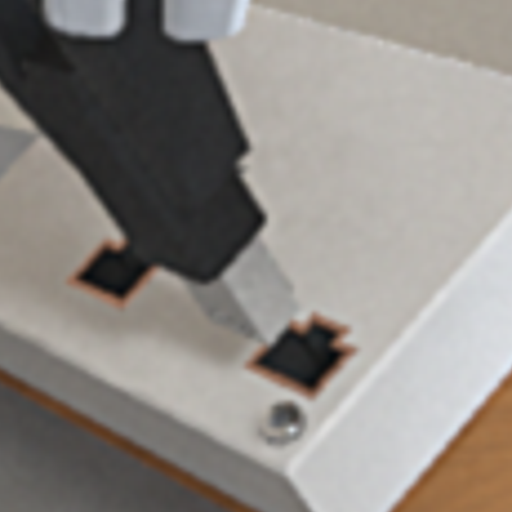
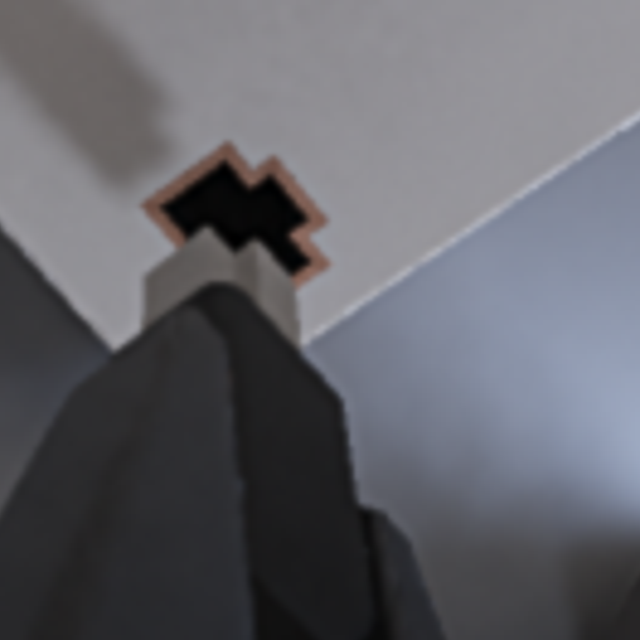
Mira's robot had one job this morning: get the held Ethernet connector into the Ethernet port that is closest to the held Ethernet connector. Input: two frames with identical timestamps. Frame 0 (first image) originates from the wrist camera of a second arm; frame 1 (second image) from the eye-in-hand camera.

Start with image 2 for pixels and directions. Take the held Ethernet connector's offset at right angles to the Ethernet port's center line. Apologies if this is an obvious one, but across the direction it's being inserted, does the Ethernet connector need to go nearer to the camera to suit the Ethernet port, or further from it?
nearer
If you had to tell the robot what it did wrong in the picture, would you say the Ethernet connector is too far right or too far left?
I'd say it's too far left.
